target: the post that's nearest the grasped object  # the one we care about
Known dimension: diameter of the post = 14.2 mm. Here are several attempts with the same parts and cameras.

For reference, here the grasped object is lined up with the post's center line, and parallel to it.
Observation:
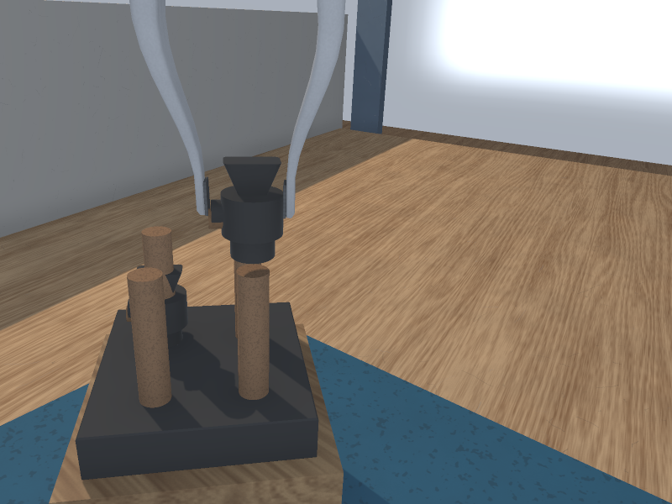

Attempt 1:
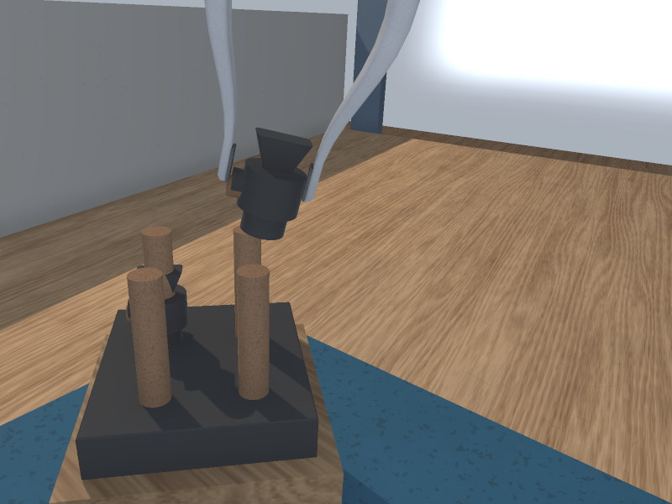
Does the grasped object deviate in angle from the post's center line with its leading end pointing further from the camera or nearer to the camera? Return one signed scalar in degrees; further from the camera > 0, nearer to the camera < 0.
+2
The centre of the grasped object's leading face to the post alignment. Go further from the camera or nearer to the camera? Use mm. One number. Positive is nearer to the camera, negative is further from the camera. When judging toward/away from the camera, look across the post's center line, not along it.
+1.6
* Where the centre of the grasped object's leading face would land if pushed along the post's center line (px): [261, 269]
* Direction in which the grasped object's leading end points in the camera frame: [-0.27, 0.88, 0.38]
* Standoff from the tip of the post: 18.0 mm
